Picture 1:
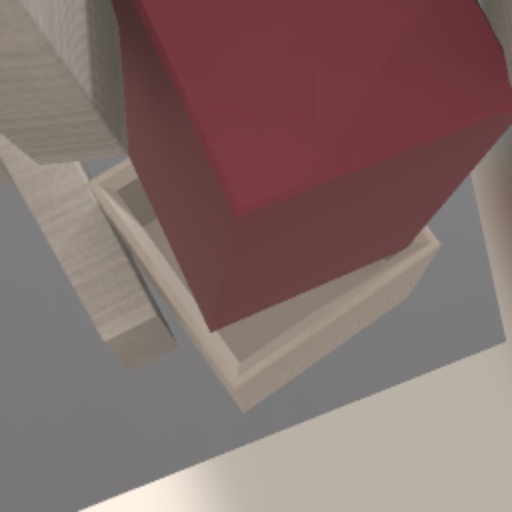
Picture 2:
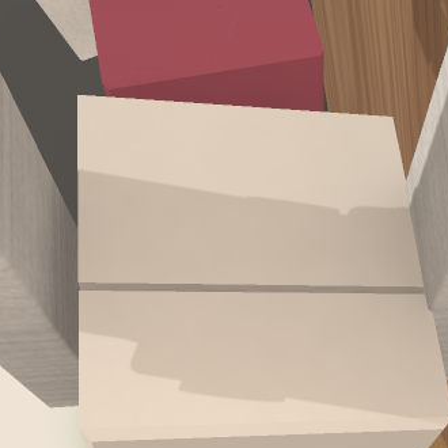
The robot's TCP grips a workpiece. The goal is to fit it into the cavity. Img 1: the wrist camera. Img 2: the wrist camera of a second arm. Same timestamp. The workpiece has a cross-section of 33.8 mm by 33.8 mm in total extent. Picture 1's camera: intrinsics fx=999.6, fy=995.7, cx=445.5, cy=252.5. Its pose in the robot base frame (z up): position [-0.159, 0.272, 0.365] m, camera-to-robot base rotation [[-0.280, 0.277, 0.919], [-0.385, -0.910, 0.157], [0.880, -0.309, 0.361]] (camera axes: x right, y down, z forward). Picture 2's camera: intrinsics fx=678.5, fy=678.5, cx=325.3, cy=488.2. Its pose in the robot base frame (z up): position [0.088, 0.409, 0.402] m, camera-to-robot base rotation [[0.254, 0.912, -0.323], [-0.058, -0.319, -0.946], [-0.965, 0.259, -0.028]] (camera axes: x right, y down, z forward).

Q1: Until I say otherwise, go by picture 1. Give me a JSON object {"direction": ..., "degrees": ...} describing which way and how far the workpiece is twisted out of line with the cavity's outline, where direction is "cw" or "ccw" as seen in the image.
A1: {"direction": "cw", "degrees": 10}
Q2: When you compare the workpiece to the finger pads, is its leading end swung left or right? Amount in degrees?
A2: left, 10°
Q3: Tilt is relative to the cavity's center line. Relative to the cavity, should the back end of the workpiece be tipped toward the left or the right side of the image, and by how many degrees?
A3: Toward the left side, 6 degrees
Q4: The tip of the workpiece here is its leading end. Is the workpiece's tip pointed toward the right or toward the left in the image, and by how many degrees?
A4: Toward the left, 6°
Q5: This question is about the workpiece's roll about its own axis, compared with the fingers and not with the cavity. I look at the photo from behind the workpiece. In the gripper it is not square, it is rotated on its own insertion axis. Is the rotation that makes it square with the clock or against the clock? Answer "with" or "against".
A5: with
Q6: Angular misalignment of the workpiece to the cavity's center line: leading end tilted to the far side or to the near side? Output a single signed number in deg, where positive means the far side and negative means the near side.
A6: -1
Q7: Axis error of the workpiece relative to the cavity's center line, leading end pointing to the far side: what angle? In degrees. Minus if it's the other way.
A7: -1
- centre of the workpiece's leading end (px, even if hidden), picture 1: (266, 196)
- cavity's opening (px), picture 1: (267, 214)
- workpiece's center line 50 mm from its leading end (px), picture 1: (306, 58)
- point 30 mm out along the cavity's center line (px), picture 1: (265, 157)
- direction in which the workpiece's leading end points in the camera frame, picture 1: [-0.26, 0.26, 0.93]
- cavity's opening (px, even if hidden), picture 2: (233, 215)
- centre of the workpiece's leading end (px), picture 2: (229, 158)
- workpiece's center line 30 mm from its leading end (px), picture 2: (201, 39)
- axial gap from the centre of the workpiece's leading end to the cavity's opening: 12.7 mm
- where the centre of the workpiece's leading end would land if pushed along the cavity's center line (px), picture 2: (235, 217)
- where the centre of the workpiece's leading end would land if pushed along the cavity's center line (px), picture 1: (267, 217)
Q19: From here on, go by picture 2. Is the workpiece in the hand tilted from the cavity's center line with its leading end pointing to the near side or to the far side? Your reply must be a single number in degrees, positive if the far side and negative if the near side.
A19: -1
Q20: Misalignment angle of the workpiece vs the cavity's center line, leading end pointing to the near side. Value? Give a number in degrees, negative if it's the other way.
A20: 1
